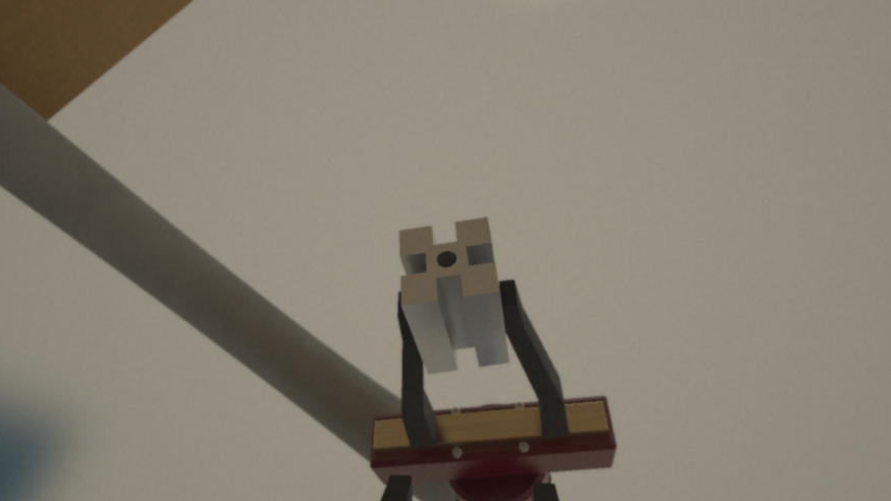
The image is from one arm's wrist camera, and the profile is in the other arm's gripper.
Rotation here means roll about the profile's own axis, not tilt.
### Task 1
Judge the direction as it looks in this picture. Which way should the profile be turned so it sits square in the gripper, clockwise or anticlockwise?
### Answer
Clockwise
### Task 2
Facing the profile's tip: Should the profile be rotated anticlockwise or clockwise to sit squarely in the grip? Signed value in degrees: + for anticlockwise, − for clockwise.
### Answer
-3.2
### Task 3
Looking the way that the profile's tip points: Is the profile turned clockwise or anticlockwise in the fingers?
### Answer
Clockwise
